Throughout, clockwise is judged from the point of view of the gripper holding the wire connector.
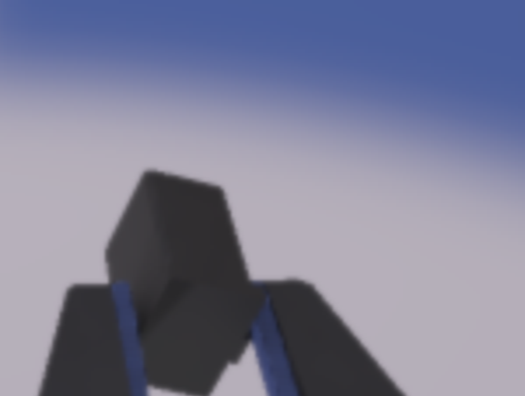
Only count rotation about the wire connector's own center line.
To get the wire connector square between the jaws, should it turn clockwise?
no
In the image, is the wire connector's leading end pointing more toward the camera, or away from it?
away
